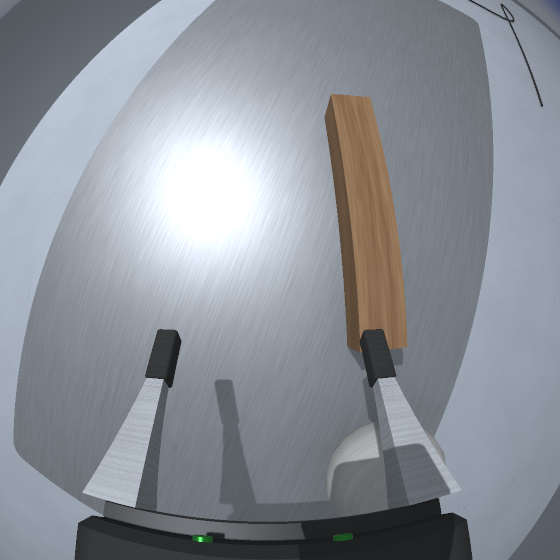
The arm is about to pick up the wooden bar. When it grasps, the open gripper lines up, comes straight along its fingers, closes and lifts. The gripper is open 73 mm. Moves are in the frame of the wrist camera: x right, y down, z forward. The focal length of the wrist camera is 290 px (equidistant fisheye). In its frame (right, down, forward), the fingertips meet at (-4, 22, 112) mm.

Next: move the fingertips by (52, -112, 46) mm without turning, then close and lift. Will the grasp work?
Yes.

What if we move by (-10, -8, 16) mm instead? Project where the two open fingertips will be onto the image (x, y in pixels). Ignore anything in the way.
(170, 310) and (329, 311)

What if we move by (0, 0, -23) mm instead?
(157, 348) and (379, 348)

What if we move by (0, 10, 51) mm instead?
(210, 336) and (336, 336)

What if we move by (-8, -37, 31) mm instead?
(185, 251) and (329, 251)
